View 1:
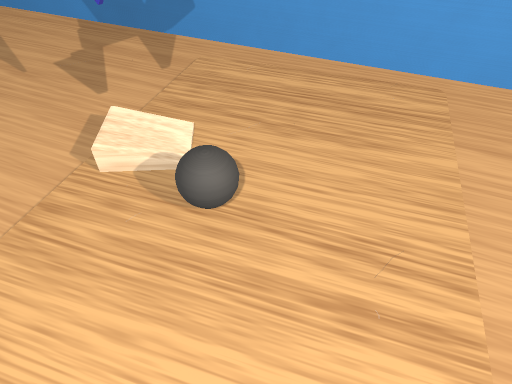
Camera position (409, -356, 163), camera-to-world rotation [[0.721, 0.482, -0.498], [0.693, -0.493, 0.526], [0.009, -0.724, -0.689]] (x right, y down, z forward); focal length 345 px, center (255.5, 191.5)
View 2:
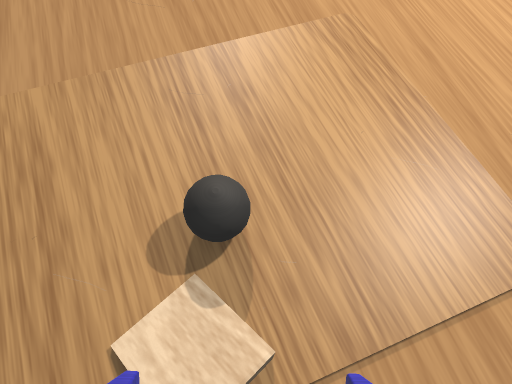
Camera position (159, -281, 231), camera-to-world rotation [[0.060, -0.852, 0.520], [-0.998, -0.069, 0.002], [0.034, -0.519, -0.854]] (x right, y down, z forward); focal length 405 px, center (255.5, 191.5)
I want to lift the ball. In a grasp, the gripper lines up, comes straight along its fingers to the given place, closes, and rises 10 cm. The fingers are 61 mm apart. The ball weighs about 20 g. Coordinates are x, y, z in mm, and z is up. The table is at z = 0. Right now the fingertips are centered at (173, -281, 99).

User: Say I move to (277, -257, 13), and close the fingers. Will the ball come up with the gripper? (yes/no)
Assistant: yes
